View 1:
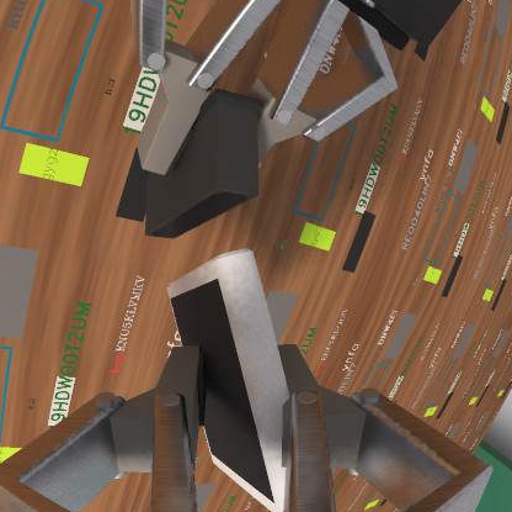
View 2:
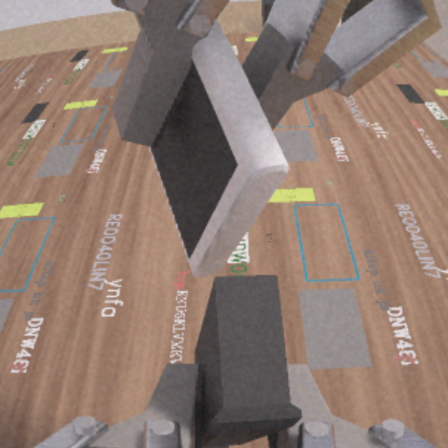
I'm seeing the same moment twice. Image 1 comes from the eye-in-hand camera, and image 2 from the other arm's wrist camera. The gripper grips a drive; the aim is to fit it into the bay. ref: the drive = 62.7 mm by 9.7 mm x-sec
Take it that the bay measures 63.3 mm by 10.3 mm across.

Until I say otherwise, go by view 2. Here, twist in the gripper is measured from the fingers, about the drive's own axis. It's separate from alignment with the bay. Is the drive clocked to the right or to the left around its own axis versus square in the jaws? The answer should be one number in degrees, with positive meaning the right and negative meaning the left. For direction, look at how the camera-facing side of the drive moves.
-20
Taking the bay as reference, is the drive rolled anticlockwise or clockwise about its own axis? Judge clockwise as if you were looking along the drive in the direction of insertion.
Anticlockwise
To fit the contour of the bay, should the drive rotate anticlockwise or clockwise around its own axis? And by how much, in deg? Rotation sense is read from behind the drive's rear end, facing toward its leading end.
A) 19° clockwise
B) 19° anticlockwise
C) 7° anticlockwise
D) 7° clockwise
D
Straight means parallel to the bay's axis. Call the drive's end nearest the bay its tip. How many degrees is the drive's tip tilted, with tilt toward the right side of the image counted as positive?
15°
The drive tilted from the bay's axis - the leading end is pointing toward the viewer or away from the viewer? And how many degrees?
Away, 6°
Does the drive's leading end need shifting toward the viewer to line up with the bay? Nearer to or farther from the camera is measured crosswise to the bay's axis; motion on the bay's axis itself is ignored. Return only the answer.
No
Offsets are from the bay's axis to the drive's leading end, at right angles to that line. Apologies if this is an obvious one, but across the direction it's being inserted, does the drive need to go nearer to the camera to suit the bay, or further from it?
further
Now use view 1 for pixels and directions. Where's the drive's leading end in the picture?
(200, 270)
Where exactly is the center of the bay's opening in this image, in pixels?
(190, 219)
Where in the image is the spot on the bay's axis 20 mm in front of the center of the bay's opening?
(189, 279)
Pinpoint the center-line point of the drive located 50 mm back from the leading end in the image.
(241, 430)
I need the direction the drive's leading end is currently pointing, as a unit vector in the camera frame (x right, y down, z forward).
[-0.25, -0.97, 0.06]
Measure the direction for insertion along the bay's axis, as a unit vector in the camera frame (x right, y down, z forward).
[0.03, -0.99, 0.11]
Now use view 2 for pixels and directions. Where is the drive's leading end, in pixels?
(233, 234)
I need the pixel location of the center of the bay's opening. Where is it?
(226, 322)
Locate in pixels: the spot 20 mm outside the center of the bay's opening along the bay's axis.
(220, 251)
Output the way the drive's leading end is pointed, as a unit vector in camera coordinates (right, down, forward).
[0.32, 0.91, -0.26]
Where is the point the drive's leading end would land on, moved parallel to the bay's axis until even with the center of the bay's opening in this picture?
(240, 306)
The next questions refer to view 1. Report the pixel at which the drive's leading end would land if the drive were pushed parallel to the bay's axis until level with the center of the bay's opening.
(202, 209)
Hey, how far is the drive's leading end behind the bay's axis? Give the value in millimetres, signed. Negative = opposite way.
-13
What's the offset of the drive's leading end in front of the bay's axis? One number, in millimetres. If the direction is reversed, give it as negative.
13
